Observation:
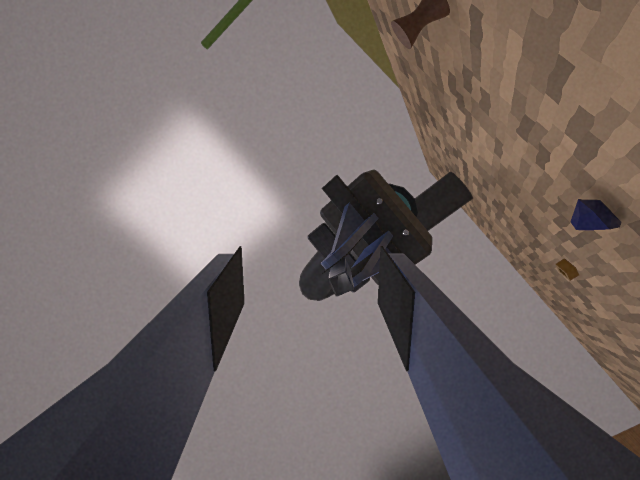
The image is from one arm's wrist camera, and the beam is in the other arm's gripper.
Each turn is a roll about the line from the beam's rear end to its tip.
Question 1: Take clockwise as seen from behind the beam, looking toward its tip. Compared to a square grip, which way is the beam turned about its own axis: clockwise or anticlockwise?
anticlockwise
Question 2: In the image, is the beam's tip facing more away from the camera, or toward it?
toward
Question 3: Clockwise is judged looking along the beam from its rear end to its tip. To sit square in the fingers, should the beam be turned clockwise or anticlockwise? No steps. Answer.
clockwise
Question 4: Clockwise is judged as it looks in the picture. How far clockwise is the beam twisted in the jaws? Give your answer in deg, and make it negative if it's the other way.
15
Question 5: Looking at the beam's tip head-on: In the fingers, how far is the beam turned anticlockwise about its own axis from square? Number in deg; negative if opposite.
-15
